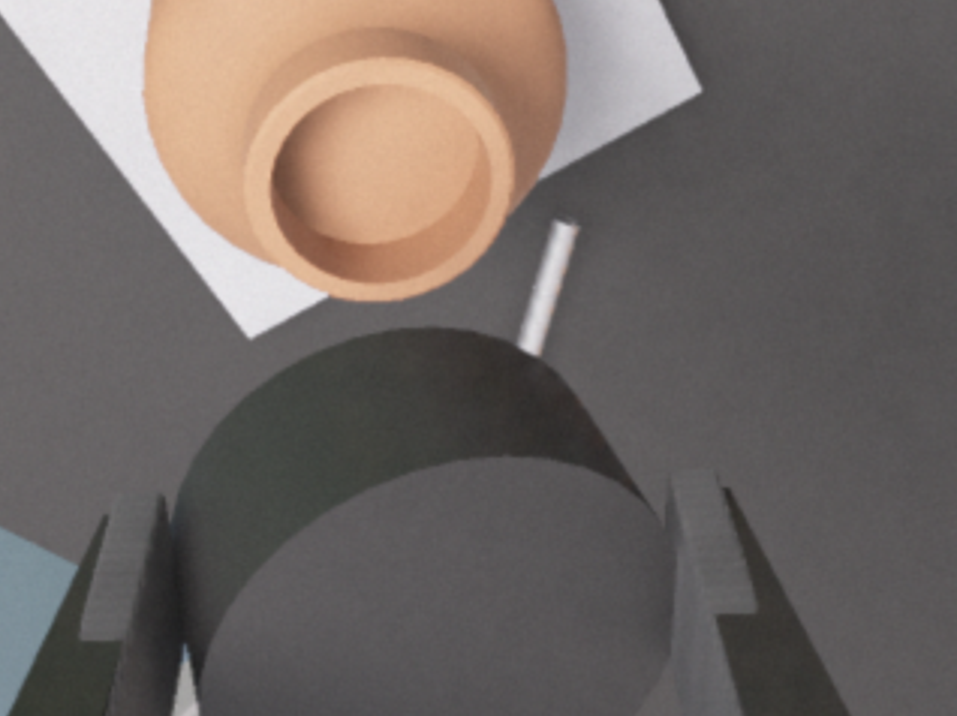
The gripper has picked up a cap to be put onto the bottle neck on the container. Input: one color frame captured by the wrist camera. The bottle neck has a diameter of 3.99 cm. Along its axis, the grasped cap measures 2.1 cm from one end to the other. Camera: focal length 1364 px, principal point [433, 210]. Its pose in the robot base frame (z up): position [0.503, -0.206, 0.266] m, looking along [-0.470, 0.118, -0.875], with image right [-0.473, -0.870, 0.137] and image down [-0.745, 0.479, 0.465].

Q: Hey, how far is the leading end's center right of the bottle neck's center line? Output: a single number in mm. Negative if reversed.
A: -6.6

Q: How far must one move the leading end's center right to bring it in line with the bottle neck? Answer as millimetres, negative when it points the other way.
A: 6.6

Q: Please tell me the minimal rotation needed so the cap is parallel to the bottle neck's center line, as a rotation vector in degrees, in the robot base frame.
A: [-8, 4, 0]

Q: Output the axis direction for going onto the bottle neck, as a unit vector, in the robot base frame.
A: [0.00, 0.00, -1.00]

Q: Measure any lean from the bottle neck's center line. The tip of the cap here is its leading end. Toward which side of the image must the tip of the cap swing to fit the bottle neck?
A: Right

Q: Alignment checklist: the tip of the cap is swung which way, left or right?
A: left

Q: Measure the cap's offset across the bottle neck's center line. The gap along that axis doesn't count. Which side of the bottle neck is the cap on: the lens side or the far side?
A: the far side

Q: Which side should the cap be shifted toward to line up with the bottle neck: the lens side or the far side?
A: the lens side

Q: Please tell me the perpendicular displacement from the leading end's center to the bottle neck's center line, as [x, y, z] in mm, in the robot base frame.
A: [-0.2, -6.9, 0.0]

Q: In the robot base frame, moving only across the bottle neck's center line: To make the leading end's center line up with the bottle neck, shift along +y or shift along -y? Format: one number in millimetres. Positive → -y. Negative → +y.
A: 6.9
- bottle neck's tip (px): [382, 187]
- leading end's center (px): [391, 514]
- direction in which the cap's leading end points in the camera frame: [-0.28, -0.45, 0.85]
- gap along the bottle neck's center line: 67.7 mm
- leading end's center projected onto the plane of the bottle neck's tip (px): [340, 209]
